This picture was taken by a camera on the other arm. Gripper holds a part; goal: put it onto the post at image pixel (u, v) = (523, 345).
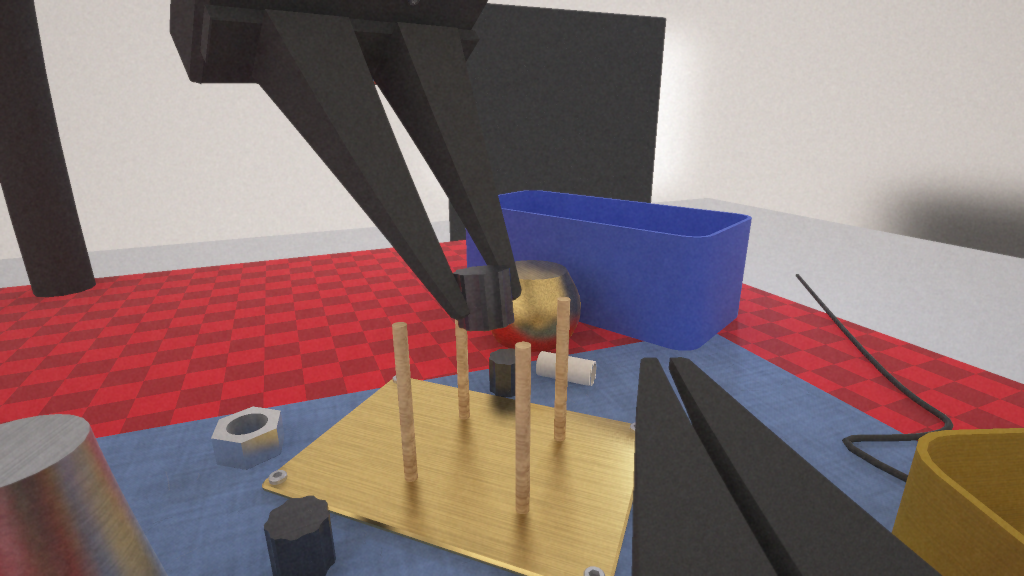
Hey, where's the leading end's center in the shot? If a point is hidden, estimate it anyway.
[486, 323]

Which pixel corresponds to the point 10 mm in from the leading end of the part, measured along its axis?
[483, 296]

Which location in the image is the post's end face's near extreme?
[523, 348]

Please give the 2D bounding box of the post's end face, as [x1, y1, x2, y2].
[515, 341, 531, 348]

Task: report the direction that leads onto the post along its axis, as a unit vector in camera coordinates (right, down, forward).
[0.00, 0.95, 0.32]

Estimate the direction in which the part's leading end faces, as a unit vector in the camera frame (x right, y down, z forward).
[0.09, 0.98, 0.19]

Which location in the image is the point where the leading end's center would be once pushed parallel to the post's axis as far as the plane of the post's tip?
[486, 329]

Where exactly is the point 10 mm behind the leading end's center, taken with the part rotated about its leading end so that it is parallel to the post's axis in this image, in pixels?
[485, 297]

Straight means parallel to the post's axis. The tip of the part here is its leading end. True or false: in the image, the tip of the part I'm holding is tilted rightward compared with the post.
True

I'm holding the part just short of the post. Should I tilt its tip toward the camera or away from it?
Away from the camera.

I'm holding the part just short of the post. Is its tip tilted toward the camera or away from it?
Toward the camera.

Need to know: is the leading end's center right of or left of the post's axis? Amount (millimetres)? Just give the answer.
13 mm left

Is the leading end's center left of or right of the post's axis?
left

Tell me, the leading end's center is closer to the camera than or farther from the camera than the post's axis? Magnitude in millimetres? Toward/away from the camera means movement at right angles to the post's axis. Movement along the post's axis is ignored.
14 mm farther
